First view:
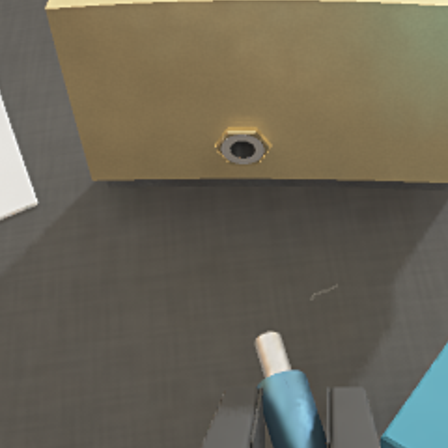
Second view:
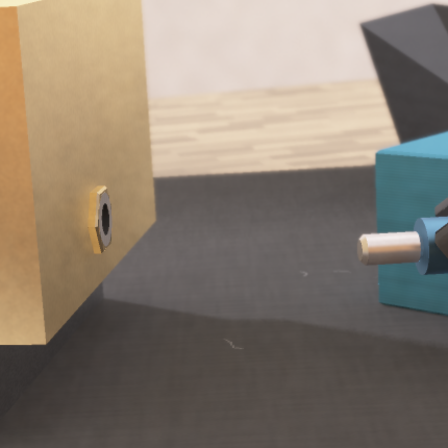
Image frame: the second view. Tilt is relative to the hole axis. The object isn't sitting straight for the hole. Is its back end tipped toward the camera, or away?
Away
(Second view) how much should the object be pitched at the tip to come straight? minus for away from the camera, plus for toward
-17°
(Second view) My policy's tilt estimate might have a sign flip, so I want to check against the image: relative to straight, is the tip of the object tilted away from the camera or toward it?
The tip is tilted toward the camera.
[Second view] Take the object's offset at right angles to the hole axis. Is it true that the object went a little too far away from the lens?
Yes
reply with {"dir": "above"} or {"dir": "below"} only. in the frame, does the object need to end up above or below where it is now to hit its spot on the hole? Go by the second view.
{"dir": "above"}
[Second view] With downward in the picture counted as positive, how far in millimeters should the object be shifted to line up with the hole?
-6 mm
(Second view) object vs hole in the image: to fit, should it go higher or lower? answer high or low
high
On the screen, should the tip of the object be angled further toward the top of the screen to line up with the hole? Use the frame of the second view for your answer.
Yes
